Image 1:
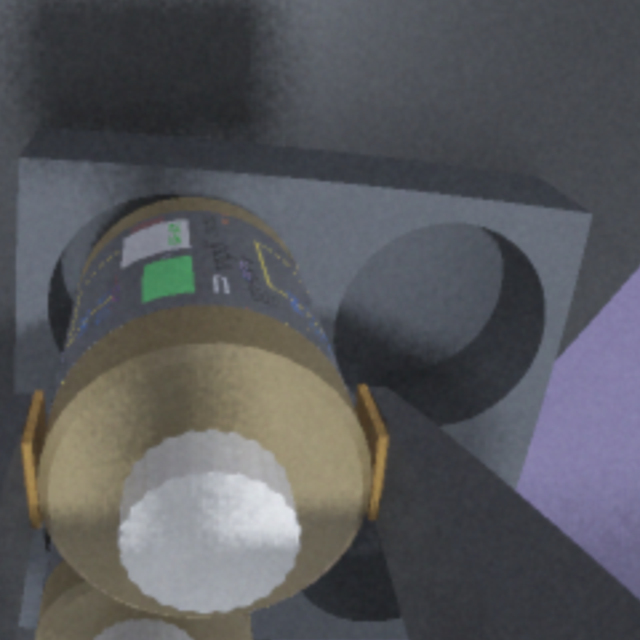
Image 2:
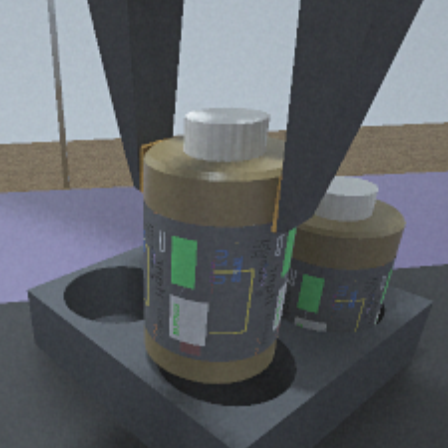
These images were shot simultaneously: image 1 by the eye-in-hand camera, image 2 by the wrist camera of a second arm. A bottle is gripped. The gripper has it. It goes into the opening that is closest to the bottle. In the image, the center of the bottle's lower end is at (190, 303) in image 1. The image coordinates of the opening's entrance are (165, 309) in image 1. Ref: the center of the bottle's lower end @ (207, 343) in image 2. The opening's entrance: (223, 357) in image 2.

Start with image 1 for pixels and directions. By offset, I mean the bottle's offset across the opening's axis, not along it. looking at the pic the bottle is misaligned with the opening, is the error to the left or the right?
to the right
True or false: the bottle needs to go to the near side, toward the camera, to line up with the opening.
False
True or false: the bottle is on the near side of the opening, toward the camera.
True
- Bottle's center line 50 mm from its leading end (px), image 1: (198, 398)
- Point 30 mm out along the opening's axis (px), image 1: (166, 359)
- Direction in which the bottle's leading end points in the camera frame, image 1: [-0.03, -0.43, 0.90]
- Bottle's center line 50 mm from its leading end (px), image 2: (216, 242)
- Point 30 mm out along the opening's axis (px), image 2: (229, 301)
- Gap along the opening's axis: 6.6 mm
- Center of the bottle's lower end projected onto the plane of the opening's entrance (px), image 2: (206, 355)
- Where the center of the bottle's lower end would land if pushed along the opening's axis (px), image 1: (189, 293)
